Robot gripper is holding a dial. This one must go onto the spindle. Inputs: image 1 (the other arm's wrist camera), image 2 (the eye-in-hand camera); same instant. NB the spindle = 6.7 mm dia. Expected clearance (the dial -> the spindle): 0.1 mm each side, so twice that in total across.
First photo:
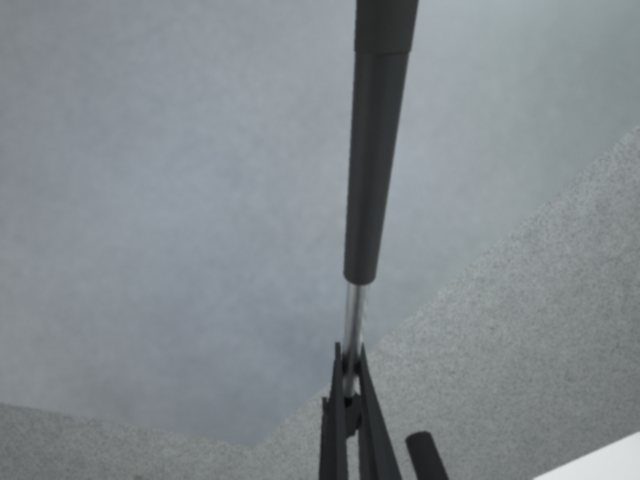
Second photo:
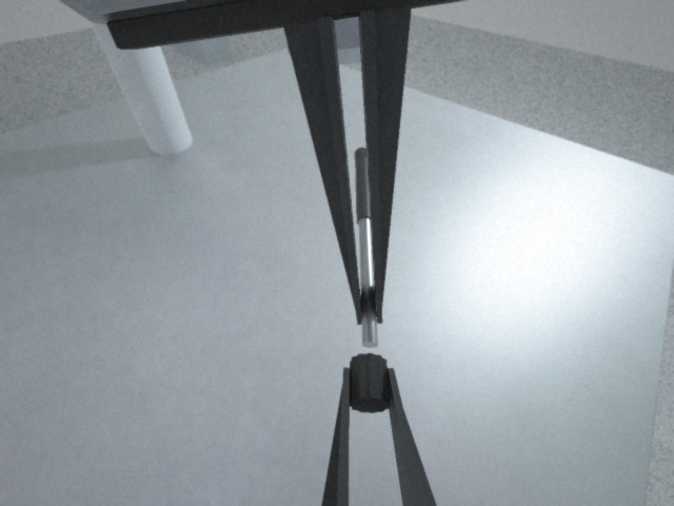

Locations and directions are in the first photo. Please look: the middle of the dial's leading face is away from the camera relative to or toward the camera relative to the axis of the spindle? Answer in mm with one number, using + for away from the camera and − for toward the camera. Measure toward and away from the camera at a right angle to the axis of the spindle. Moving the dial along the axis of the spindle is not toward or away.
-1.4
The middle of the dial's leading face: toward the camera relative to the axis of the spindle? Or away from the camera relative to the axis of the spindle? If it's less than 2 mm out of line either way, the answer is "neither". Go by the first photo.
neither
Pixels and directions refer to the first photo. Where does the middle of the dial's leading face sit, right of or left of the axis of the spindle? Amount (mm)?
Left, 0.8 mm
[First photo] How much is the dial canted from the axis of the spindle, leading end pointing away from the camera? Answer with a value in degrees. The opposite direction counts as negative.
10.7
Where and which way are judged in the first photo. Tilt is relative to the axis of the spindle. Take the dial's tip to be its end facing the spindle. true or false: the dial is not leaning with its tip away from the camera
false
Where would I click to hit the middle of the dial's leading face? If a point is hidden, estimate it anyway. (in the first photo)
x=344, y=400
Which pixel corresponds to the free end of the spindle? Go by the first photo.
x=347, y=389
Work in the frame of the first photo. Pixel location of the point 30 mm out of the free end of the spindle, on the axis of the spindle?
x=344, y=418
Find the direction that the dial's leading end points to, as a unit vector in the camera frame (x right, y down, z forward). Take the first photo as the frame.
[0.01, -0.89, -0.45]
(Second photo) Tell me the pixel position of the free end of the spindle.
x=370, y=345
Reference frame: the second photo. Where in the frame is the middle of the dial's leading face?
x=368, y=362
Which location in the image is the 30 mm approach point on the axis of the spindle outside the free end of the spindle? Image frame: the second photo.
x=373, y=428
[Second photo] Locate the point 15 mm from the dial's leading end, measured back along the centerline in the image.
x=369, y=401
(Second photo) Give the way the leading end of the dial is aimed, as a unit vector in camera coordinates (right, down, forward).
[0.06, -0.68, 0.73]
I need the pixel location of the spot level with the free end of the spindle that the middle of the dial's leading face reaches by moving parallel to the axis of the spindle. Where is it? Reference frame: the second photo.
x=367, y=344
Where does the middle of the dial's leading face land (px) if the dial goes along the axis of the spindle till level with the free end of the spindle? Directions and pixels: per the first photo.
x=345, y=392
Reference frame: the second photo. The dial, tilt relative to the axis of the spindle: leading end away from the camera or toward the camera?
Away
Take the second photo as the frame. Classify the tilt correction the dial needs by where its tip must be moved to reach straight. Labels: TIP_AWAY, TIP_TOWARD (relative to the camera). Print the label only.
TIP_TOWARD
